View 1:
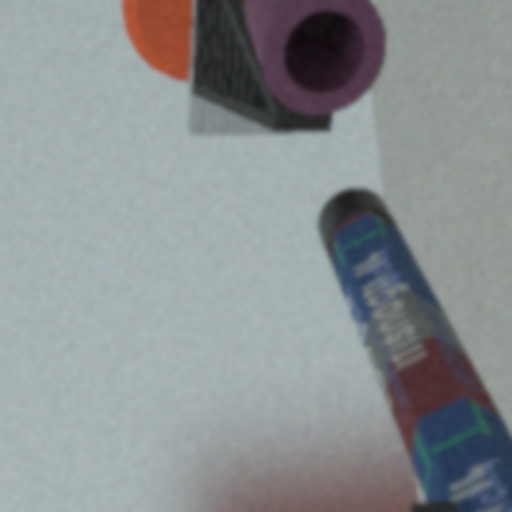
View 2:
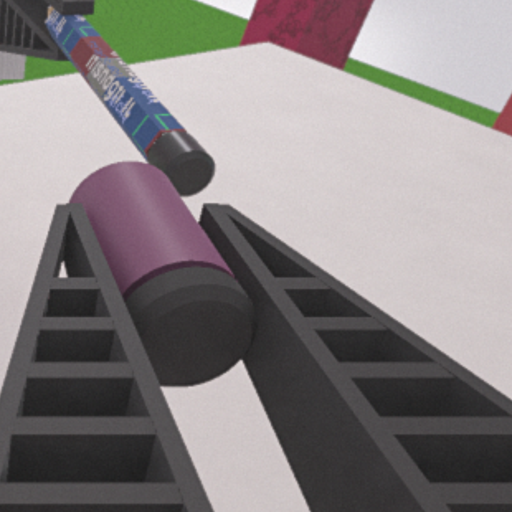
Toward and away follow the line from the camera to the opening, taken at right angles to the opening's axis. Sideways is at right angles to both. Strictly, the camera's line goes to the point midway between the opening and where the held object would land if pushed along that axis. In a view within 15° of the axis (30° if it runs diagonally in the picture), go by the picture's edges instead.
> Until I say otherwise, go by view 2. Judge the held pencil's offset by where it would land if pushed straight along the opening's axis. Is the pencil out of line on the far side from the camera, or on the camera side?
On the far side from the camera, 12.9 mm.

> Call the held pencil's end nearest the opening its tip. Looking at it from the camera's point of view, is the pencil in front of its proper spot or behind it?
behind

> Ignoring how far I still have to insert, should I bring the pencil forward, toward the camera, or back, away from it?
I should bring it forward.

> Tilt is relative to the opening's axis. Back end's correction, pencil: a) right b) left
a

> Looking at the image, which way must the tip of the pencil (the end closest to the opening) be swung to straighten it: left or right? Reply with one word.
left

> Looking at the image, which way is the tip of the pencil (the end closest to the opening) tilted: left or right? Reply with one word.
right

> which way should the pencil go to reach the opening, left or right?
left

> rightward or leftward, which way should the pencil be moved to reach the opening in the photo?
leftward
